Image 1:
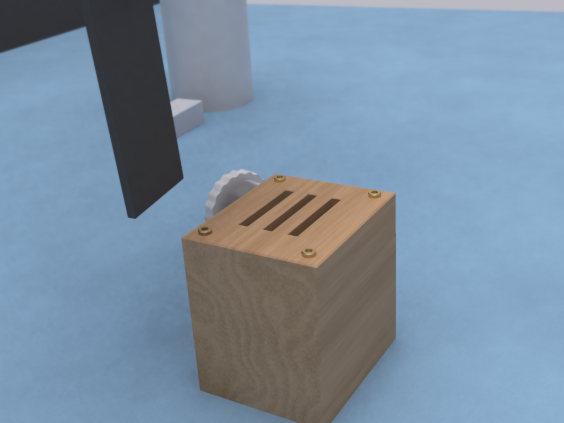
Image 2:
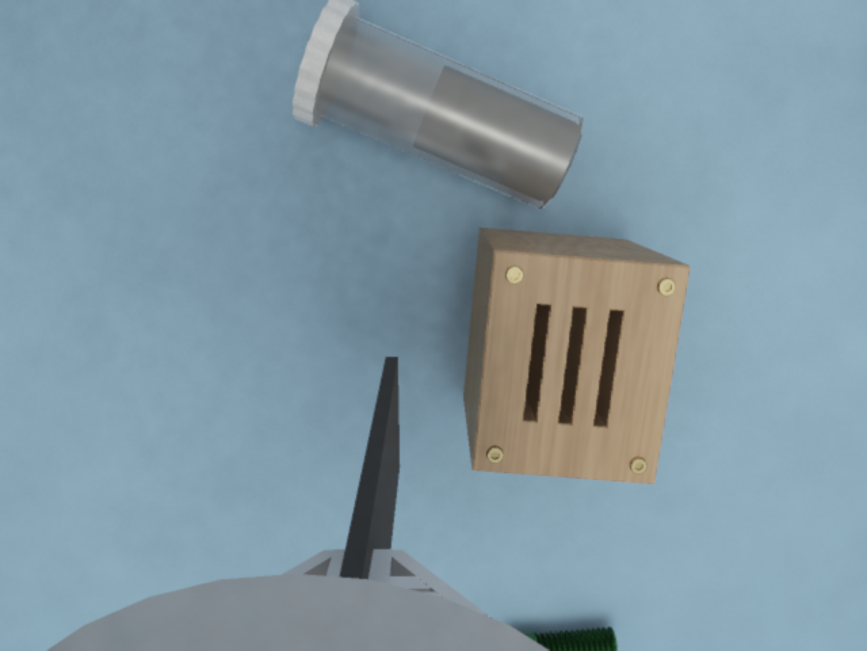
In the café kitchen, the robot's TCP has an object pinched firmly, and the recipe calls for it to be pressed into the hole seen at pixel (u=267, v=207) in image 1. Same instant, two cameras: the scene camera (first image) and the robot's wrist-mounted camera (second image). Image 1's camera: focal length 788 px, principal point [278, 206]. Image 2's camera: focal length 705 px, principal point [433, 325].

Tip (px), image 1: [157, 197]
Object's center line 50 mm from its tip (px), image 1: [129, 57]
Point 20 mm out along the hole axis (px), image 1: [263, 151]
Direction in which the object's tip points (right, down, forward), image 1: [0.10, 0.88, 0.47]
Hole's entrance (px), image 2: [536, 364]
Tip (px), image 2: [393, 412]
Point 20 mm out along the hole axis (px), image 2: [549, 389]
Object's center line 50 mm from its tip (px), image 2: [375, 528]
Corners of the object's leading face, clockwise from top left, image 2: [385, 356], [398, 356], [400, 466], [388, 466]
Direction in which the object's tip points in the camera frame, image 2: [0.01, -0.31, 0.95]
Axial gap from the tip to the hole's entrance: 4 mm
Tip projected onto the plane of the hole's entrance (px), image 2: [393, 408]
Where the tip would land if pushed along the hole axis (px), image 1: [158, 207]

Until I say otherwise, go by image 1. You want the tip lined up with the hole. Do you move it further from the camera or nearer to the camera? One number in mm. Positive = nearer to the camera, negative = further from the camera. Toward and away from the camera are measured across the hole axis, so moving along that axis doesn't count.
10

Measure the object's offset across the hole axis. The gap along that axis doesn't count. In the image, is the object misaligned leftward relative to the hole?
Yes

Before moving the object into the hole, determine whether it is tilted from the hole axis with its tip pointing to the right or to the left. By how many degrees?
Right, 3 degrees

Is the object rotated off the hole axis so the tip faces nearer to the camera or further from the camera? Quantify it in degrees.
Further, 4 degrees

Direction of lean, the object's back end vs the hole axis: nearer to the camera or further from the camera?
Nearer

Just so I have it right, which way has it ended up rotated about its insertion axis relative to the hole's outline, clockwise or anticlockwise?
Anticlockwise

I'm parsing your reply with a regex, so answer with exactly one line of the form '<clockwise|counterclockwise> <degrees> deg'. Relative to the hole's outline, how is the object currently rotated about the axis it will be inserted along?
counterclockwise 5 deg

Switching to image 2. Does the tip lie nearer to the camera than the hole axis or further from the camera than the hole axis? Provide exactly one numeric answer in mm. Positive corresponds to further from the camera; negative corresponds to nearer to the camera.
7

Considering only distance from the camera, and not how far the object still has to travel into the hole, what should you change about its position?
Move it closer to the camera
